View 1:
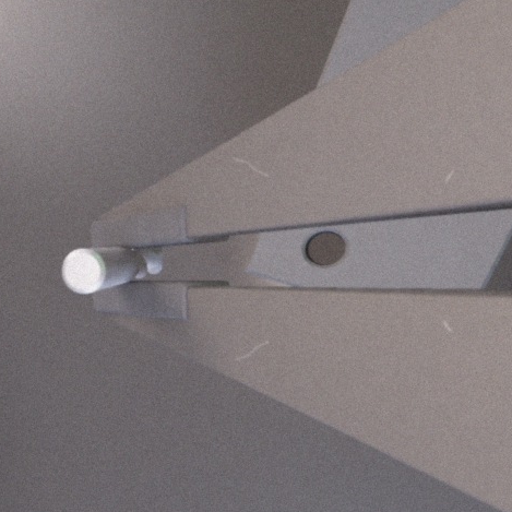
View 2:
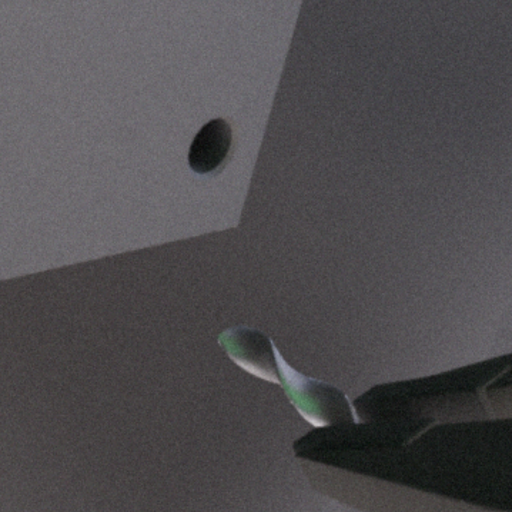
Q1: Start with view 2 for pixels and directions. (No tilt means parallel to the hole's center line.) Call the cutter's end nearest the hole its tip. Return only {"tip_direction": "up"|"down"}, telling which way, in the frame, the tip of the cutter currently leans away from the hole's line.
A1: {"tip_direction": "down"}
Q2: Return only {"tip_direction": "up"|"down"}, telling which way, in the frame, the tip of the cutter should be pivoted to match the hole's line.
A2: {"tip_direction": "up"}
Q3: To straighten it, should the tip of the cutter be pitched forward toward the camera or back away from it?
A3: The tip should be pitched forward toward the camera.
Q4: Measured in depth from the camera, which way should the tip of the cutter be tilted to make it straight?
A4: Toward the camera
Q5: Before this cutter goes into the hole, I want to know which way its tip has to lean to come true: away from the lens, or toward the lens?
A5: Toward the lens
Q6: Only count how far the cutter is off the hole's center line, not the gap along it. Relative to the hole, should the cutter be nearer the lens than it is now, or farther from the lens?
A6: Nearer
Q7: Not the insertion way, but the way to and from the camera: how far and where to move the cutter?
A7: 33.3 mm closer to the camera
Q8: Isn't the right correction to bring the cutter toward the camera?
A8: Yes
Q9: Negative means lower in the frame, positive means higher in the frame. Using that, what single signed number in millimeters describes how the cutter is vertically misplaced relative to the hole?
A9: -20.7 mm
